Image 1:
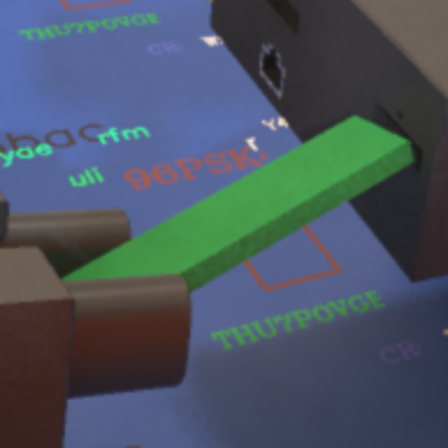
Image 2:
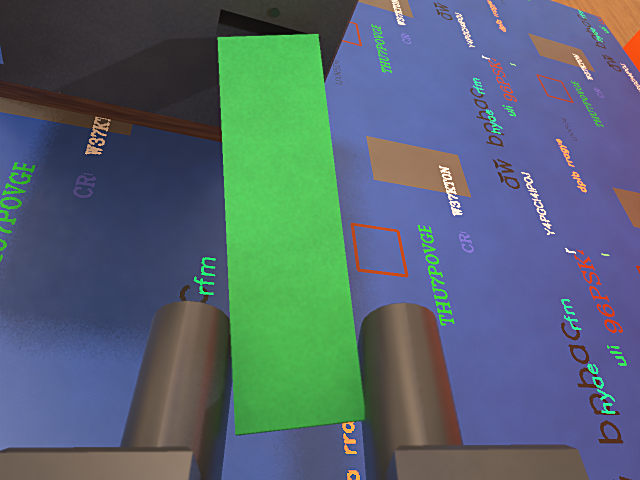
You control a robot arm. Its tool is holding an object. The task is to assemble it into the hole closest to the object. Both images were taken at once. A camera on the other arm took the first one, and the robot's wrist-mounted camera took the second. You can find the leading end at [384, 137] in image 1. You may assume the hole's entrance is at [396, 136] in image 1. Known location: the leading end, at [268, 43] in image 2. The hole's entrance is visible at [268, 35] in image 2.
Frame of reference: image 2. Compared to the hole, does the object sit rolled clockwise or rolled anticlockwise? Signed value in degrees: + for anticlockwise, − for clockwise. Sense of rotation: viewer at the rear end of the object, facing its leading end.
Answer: +16
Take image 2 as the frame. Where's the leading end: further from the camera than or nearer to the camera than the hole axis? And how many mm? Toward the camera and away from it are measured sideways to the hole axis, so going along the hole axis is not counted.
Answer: nearer, 0.3 mm
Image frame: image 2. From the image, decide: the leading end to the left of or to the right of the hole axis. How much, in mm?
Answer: right, 0.1 mm
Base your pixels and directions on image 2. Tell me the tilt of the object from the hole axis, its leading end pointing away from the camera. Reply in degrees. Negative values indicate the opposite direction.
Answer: -17
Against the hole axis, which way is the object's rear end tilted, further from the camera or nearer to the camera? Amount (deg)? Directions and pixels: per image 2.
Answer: further, 17°
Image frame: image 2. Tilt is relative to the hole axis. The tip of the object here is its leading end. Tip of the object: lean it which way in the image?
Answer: Right
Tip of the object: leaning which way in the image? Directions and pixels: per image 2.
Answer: Left
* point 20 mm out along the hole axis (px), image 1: [318, 150]
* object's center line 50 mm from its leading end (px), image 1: [195, 245]
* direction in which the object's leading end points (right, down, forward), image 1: [0.79, -0.44, 0.42]
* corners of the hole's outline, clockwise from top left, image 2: [220, 9], [320, 37], [312, 59], [215, 34]
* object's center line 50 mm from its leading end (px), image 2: [287, 263]
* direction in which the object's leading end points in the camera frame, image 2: [-0.11, -0.94, 0.33]
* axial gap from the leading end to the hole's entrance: 3.3 mm
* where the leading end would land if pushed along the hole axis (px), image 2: [268, 34]
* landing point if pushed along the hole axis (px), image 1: [396, 135]
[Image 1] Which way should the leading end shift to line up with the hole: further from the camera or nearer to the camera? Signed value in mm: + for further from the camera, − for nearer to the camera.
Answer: +0.2
